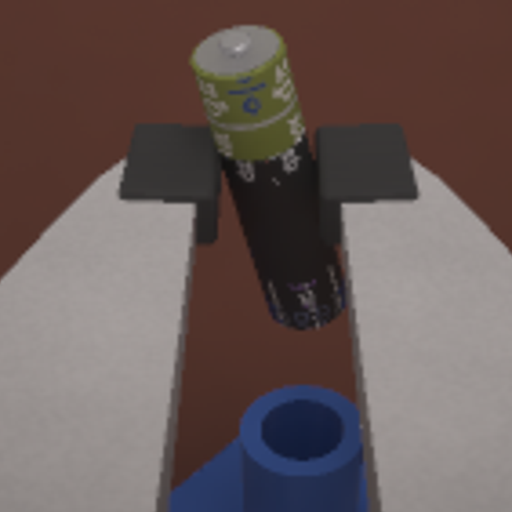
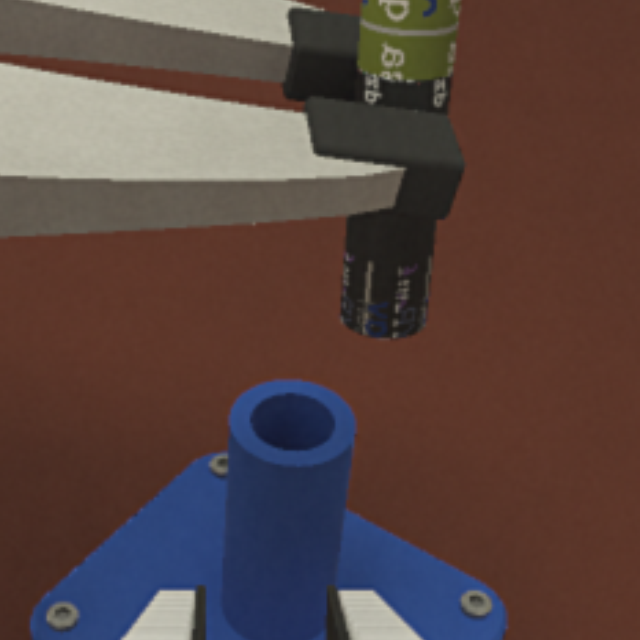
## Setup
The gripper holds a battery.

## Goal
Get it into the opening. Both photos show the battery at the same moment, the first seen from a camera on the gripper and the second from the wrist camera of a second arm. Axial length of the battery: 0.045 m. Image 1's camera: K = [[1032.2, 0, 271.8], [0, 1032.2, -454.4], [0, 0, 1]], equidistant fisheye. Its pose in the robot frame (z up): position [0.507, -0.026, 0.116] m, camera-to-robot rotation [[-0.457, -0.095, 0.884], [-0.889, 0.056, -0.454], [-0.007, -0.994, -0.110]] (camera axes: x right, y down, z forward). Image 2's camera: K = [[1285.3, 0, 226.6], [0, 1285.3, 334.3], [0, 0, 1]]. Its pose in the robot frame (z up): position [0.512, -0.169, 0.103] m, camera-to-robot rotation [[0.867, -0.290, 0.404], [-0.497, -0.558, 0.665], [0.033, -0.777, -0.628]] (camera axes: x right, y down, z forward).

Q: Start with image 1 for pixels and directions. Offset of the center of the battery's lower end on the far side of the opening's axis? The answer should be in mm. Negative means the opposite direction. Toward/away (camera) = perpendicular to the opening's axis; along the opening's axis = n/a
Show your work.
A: Image 1: tip at [308, 302], opening at [302, 429]
Image 2: tip at [382, 321], opening at [292, 421]
Let g be the gap along the axis, d the offset away from image 1's camera, and s the offset to the right in image 1
s ≈ 0.5 mm
In image 1 it looks 17.9 mm out along the axis: 0.57 g + 0.82 d = 17.9
In image 2 it looks 9.8 mm across the axis (right is positive): 0.99 d + 0.11 s = 9.8
Solving: g = 17.2 mm, d = 9.8 mm
Final answer: 9.8
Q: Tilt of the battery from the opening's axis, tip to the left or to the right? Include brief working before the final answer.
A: Tip at [308, 302]
30 mm back along its center line: [262, 142]
If it were straight, that would be at [311, 138]
The difference has a component of 49.2 px to the left
At about 8.67 px/mm, that's 49.2 / 8.67 = 5.7 mm
Its upper end leans asin(5.7 / 30) = 11° that way, so its tip points to the right
Final answer: Right
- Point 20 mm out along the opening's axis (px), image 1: [304, 344]
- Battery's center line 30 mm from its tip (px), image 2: [403, 81]
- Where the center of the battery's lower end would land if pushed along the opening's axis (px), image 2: [368, 425]
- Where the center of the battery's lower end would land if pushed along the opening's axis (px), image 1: [307, 377]
